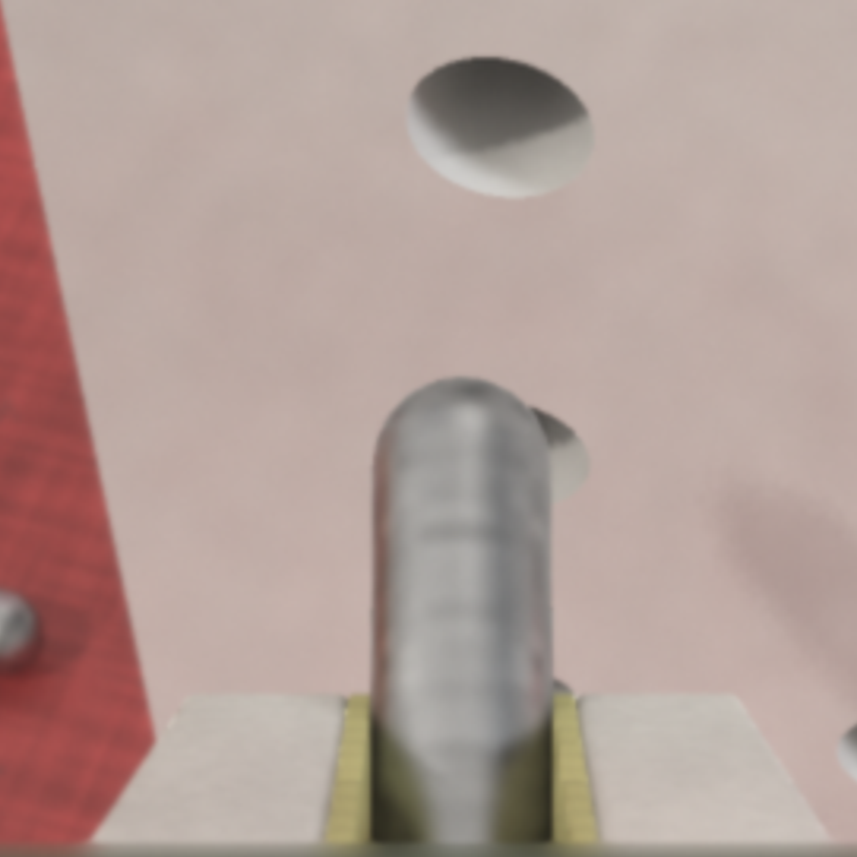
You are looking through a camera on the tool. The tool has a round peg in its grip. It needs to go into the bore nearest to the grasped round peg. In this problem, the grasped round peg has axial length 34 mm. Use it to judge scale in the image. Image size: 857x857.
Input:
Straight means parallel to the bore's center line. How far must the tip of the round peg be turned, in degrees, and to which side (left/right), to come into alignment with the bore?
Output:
11 degrees, right
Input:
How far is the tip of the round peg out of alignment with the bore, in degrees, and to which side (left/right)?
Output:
11 degrees, left
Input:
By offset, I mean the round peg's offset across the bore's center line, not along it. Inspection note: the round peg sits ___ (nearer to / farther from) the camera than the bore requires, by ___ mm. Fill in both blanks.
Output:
Farther from, 4.8 mm
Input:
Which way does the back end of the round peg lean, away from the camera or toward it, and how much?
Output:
Away from the camera, 15 degrees.
